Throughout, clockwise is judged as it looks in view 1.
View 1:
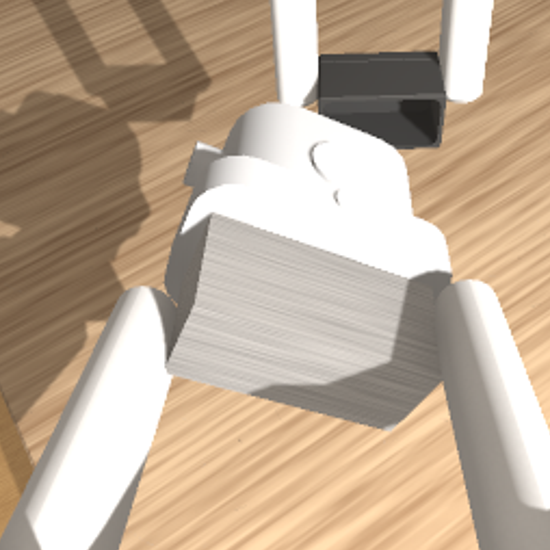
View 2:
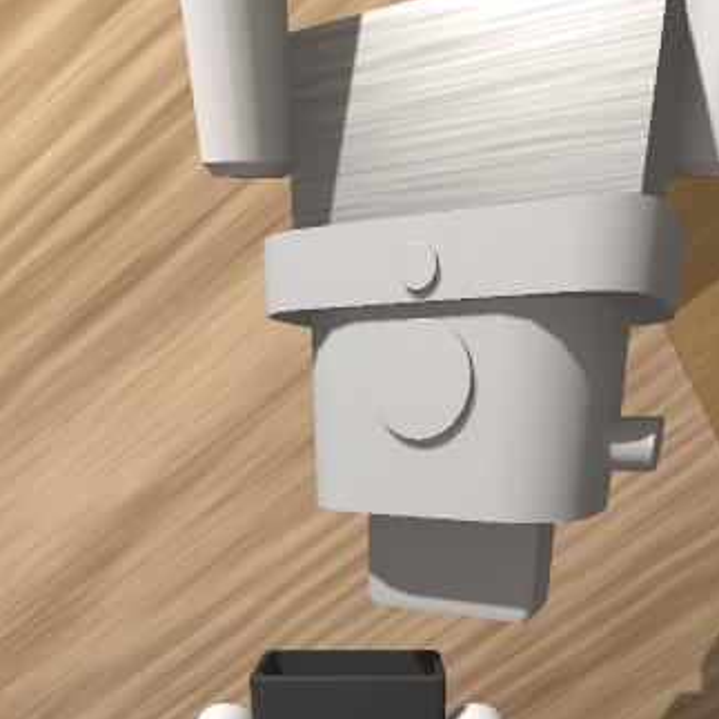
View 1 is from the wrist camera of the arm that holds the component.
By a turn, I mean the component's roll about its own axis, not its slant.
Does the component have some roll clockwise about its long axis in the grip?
Yes
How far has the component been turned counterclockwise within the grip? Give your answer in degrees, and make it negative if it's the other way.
-26.2
